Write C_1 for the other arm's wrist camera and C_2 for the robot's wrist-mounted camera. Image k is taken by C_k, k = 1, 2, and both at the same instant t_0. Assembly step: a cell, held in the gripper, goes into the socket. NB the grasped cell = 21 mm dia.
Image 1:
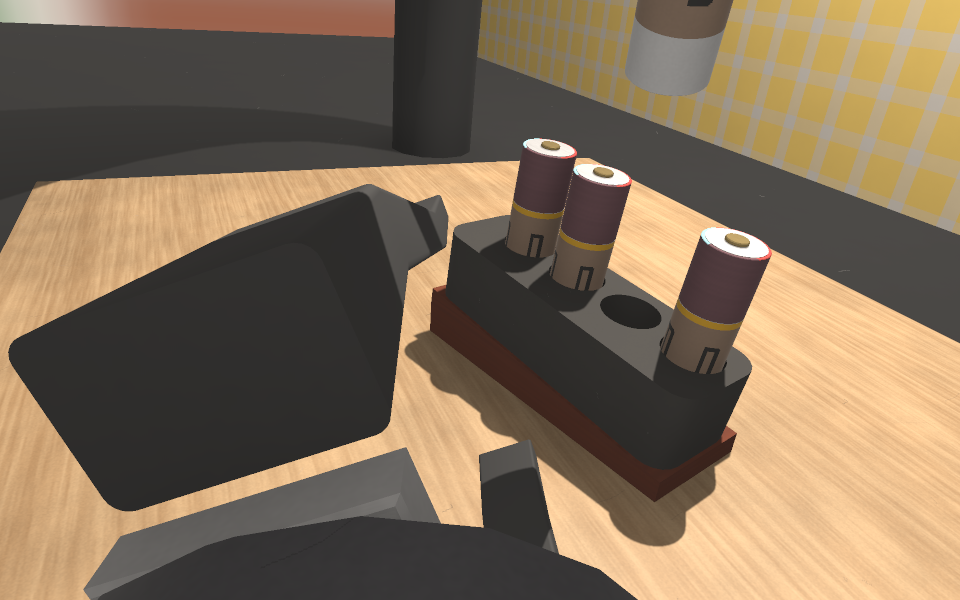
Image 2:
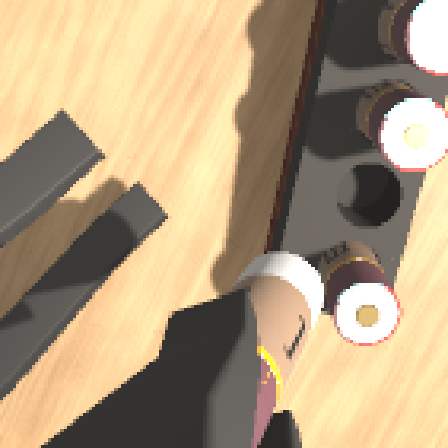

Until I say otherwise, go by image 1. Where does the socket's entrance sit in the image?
(630, 311)
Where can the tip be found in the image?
(666, 75)
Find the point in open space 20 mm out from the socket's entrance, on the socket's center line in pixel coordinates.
(645, 263)
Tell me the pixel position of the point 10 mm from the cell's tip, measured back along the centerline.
(675, 36)
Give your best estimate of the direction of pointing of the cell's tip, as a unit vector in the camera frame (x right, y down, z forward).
[-0.01, 0.67, 0.74]
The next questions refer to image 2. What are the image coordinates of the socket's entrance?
(368, 195)
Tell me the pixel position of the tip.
(282, 291)
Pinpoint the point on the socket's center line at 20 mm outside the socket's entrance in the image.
(378, 210)
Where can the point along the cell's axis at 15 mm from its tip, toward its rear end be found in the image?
(267, 317)
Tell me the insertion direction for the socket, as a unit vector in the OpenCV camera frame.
[-0.03, -0.36, 0.93]
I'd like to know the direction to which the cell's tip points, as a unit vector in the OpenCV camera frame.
[0.26, -0.42, 0.87]
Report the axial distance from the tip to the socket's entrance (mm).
87.3
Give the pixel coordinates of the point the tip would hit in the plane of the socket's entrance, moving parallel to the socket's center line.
(266, 205)
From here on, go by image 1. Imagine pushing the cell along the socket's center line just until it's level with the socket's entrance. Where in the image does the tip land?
(587, 351)
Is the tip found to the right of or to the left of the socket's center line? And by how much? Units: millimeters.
9.9 mm left
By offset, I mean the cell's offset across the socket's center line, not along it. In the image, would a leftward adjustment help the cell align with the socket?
No
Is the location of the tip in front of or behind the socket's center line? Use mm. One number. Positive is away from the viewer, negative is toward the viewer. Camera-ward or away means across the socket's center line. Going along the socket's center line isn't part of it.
-33.4
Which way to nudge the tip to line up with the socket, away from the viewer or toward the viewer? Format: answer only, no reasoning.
Away
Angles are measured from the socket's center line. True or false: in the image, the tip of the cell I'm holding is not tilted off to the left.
True
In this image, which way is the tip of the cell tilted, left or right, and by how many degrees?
Right, 2 degrees
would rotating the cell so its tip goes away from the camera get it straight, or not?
no
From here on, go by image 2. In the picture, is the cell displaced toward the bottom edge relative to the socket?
Yes
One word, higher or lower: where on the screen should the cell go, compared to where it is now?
higher
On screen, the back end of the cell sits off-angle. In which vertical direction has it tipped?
Down
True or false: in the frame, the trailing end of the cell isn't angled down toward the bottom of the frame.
False
